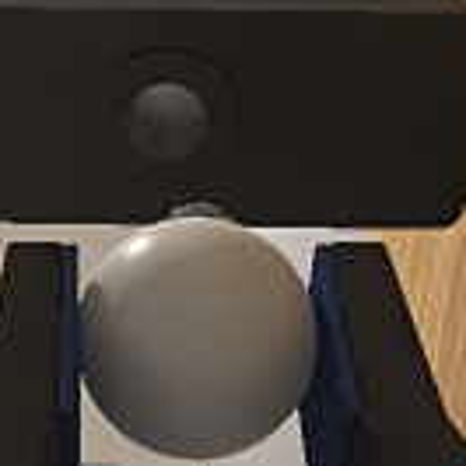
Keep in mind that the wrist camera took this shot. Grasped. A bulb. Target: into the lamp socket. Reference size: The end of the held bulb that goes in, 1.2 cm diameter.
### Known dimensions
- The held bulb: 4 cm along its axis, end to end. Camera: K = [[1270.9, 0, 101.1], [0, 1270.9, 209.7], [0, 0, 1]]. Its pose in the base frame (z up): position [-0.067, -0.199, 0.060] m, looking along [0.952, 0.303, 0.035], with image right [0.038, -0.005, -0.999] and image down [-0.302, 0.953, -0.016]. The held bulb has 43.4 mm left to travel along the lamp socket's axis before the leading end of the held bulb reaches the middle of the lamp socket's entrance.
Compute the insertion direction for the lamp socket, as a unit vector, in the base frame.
[1.00, -0.10, 0.00]
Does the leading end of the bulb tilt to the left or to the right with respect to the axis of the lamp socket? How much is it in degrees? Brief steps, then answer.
Leading end at x=200, y=245
30 mm back along its center line: x=195, y=349
If it were straight, that would be at x=209, y=364
The difference has a component of 13.6 px to the left
At about 9.48 px/mm, that's 13.6 / 9.48 = 1.4 mm
Its rear end leans asin(1.4 / 30) = 3° that way, so its leading end points to the right
=> Right, 3°
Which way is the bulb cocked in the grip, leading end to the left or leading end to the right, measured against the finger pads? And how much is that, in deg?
Right, 5°
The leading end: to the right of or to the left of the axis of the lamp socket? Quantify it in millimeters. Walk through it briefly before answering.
Leading end at x=200, y=245, lamp socket at x=166, y=122
Gap along the axis ≈ 43.4 mm
Pushed straight in, it lands at x=191, y=130
Its miss has a component of 24.1 px to the right
Scale that way ≈ 6.31 px/mm
Offset = 24.1 / 6.31 = 3.8 mm
=> Right, 3.8 mm
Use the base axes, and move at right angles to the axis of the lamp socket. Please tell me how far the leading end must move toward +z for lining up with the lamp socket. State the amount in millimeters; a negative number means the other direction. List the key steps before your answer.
Move to the right ≈ -3.8 mm, along [-0.01, -0.07, -1.00]
Move away from the viewer ≈ -1.7 mm, along [0.10, 0.99, -0.07]
z: -3.8 × -1.0 + -1.7 × -0.07 = 3.9 mm
=> +3.9
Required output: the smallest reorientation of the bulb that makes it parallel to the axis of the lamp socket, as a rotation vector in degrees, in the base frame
[0, -3, -3]
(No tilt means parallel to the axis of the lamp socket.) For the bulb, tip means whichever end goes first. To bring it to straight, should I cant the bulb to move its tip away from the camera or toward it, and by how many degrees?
Tip toward the camera, 4°
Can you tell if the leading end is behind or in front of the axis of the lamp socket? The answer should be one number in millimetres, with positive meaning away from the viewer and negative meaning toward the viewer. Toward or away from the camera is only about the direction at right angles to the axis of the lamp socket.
+1.7
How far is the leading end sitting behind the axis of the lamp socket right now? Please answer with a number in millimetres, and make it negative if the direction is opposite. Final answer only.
+1.7
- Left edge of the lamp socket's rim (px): x=126, y=124
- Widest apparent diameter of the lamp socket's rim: 80 px
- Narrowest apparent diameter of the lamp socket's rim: 75 px
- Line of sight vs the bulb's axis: 21°
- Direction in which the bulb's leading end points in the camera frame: [0.09, -0.34, 0.94]
